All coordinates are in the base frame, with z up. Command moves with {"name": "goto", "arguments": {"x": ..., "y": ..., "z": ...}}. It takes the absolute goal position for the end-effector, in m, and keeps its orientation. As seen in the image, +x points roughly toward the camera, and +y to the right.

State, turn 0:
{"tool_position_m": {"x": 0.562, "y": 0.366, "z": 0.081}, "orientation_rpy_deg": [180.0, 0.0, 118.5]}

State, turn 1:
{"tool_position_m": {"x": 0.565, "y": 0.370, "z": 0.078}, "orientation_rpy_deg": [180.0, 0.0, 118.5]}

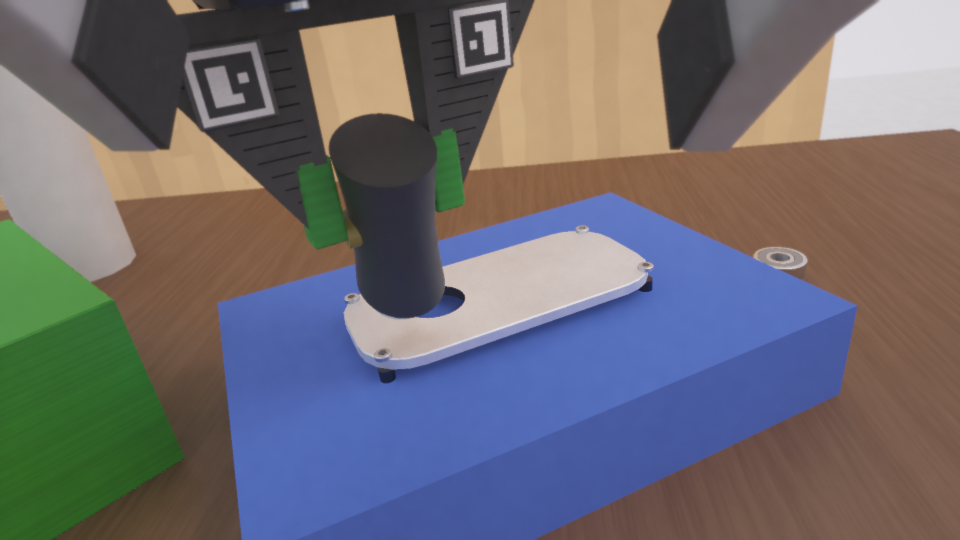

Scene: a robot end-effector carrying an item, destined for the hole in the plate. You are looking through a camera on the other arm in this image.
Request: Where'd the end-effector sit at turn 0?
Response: {"x": 0.562, "y": 0.366, "z": 0.081}
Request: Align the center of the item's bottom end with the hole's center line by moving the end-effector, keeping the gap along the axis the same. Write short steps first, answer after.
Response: Now at {"x": 0.565, "y": 0.370, "z": 0.078}
Move by {"x": -0.016, "y": 0.007, "z": 0.000}
x: 0.565 - 0.016 = 0.549
y: 0.370 + 0.007 = 0.377
z: 0.078 + 0.000 = 0.078
So: {"name": "goto", "arguments": {"x": 0.549, "y": 0.377, "z": 0.078}}
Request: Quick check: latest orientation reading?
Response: [180.0, 0.0, 118.5]
